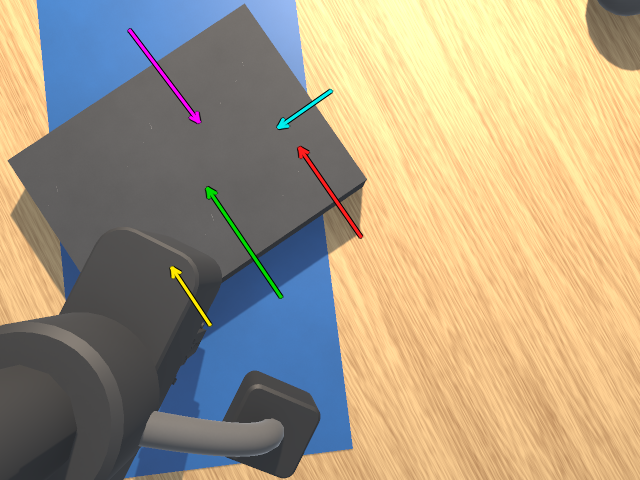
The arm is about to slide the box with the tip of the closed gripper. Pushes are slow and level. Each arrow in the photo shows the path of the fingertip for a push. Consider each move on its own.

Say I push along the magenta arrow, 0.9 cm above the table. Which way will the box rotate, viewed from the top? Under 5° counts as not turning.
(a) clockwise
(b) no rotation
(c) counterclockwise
a

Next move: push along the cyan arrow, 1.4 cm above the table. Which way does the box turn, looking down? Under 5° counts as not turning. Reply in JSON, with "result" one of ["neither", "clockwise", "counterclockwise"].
{"result": "neither"}
